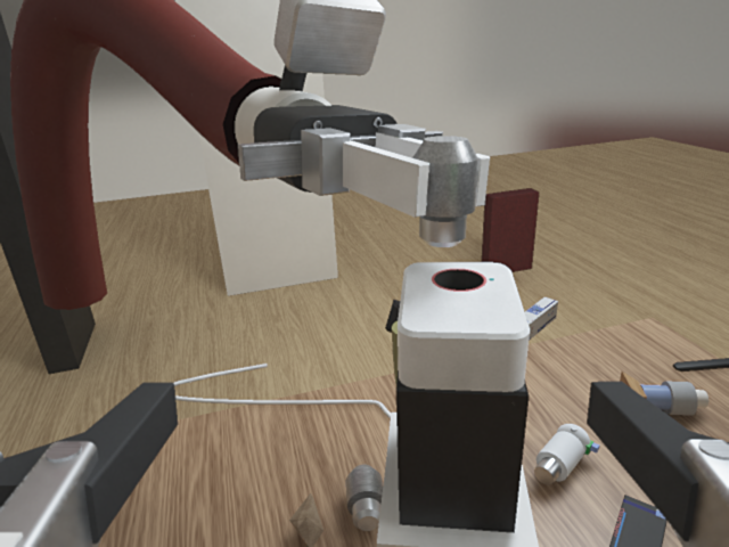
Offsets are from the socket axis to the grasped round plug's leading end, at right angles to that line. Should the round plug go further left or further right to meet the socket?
right
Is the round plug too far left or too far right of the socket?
left
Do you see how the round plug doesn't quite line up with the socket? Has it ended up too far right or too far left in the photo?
It's ended up too far left.
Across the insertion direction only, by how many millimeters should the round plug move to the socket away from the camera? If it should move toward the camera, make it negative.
-13.9 mm
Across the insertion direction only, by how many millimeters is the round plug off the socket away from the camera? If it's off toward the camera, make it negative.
+13.9 mm
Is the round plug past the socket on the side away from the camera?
Yes
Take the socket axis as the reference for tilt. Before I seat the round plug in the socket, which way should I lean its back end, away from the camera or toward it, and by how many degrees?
Toward the camera, by 3 degrees.
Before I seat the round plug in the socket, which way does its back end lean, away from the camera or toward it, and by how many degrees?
Away from the camera, by 3 degrees.
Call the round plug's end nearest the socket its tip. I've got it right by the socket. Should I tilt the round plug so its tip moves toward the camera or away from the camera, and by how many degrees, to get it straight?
Tip away from the camera, 3°
